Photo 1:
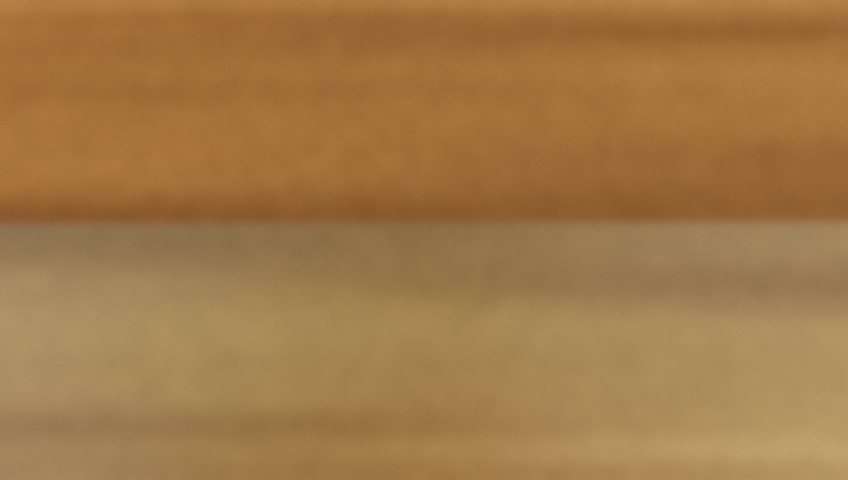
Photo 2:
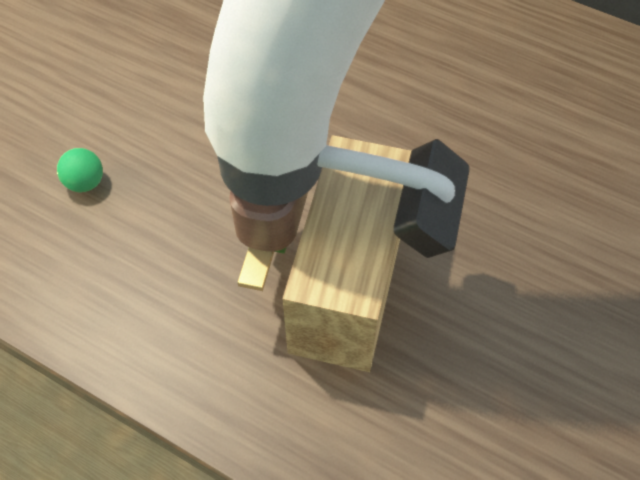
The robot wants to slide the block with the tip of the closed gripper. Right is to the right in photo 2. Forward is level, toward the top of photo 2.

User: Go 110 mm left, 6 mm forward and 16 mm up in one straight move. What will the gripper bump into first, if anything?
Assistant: Nothing
